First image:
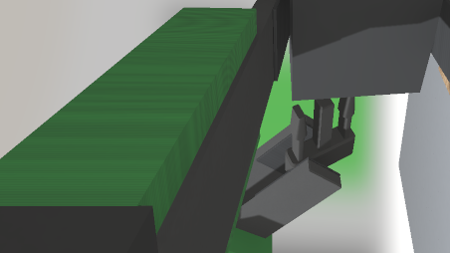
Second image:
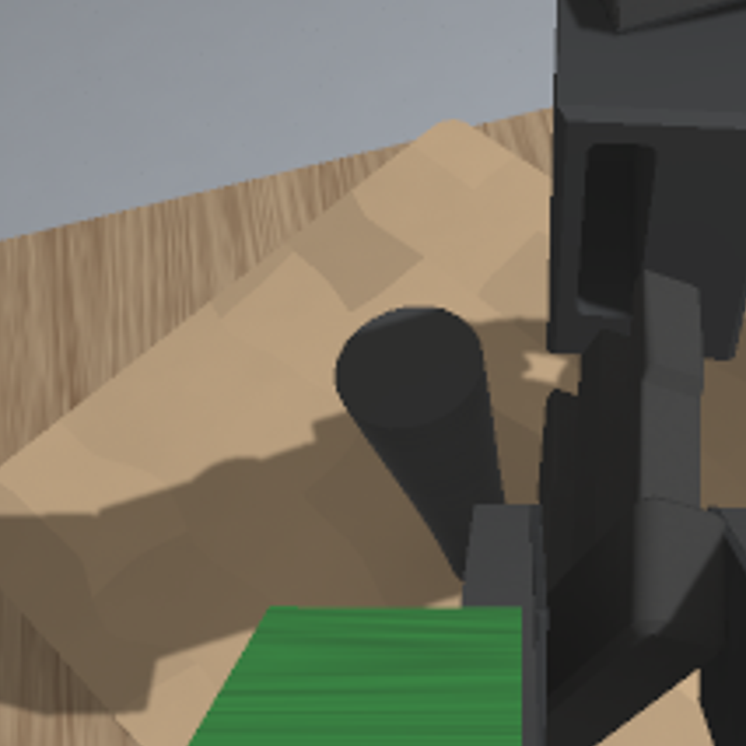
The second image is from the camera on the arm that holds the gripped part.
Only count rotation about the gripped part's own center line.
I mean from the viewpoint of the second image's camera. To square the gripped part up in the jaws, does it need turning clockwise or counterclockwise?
counterclockwise

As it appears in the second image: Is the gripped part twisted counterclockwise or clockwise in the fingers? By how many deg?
clockwise, 22°

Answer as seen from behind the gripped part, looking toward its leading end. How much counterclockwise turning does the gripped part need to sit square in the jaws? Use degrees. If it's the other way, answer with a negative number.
+22

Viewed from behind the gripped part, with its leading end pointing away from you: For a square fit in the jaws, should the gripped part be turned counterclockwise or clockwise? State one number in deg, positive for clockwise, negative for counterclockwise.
-22
